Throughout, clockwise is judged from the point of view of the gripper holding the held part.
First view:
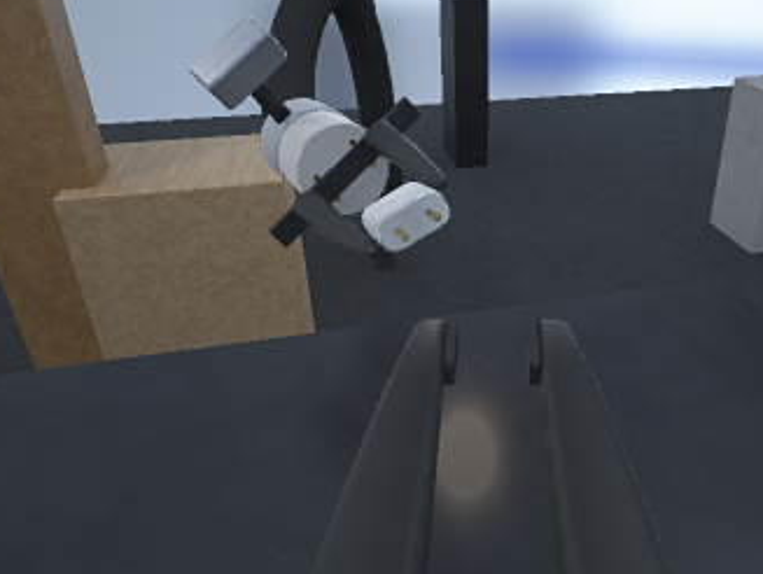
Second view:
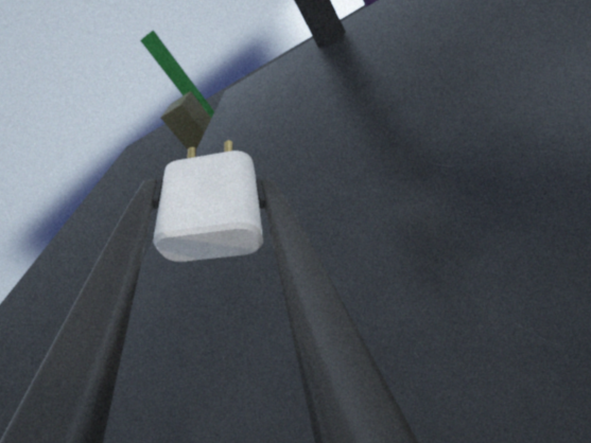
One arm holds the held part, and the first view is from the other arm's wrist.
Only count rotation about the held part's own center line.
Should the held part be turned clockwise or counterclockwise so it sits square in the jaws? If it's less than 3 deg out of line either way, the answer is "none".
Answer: clockwise
